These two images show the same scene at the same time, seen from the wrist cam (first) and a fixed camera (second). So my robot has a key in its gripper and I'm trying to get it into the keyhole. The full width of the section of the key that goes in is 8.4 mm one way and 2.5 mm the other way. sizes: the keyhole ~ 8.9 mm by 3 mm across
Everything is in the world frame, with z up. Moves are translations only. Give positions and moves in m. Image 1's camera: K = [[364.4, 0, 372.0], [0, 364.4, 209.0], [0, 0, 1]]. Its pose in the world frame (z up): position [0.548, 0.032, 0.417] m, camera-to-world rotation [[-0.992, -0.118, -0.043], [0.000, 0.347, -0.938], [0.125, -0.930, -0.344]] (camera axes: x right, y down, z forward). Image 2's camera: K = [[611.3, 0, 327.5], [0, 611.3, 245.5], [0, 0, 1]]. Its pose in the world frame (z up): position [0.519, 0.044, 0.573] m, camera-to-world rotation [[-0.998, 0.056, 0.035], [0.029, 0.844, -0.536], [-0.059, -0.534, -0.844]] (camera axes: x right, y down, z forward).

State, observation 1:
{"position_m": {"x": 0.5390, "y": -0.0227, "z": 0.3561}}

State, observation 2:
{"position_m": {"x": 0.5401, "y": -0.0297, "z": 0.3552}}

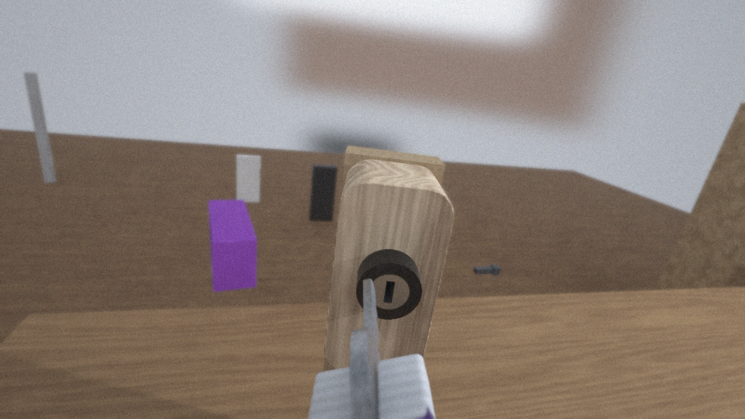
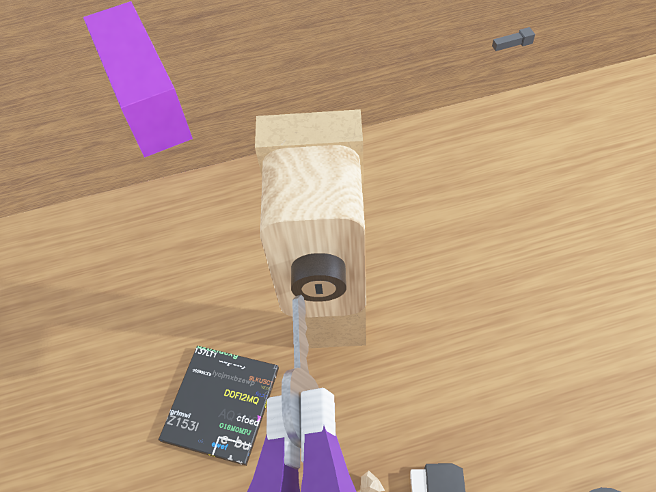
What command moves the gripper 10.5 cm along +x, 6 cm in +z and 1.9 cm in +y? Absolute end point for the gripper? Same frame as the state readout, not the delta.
{"x": 0.6451, "y": -0.0107, "z": 0.4152}
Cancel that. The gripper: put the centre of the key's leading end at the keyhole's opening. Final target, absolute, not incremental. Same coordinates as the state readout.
{"x": 0.5325, "y": -0.0361, "z": 0.3492}
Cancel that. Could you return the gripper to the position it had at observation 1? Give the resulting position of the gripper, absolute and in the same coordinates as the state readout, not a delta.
{"x": 0.5390, "y": -0.0227, "z": 0.3561}
